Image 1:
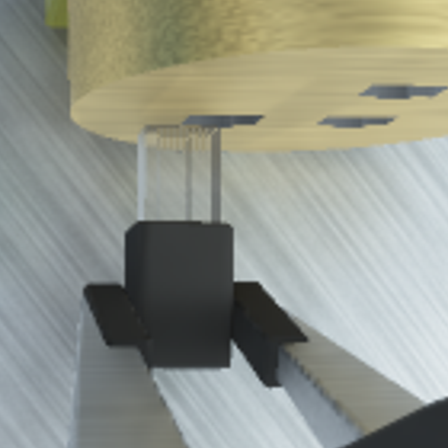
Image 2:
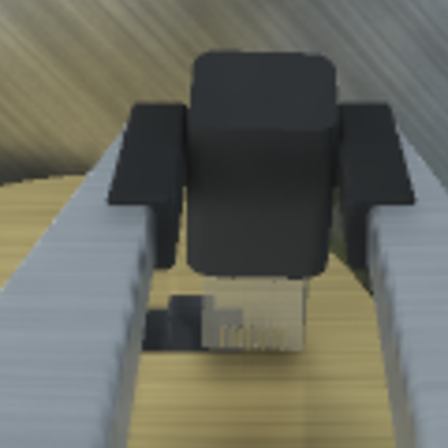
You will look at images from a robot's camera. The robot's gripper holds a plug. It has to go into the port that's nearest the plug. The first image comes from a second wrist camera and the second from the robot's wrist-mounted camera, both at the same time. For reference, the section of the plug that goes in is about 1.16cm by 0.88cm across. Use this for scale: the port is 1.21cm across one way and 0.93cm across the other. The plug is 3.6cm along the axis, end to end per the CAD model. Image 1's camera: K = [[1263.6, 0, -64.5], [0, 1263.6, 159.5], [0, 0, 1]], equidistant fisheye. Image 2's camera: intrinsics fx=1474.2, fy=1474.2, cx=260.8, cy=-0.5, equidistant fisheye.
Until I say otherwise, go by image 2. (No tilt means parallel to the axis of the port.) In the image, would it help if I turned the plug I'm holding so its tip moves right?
Yes

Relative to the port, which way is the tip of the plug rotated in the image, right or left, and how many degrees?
Left, 2 degrees

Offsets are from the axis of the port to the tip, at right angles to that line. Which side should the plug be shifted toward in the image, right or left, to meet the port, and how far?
Left, 7 mm

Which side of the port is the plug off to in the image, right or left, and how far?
Right, 7 mm

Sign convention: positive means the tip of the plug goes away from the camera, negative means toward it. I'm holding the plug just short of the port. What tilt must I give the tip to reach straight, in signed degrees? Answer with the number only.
-2

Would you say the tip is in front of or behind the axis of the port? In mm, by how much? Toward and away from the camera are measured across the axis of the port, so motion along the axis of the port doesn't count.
In front, 2 mm

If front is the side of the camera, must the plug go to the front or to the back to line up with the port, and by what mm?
To the back, 2 mm.
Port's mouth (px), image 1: (222, 120)
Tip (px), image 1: (178, 130)
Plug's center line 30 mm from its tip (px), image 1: (177, 326)
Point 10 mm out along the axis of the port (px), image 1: (224, 183)
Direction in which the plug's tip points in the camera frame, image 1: [0.04, -0.98, 0.20]
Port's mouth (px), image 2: (190, 330)
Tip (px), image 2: (252, 329)
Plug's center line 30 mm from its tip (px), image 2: (262, 136)
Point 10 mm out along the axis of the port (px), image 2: (188, 270)
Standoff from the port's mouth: 2 mm
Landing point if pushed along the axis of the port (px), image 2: (252, 340)
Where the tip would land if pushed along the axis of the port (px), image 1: (178, 117)
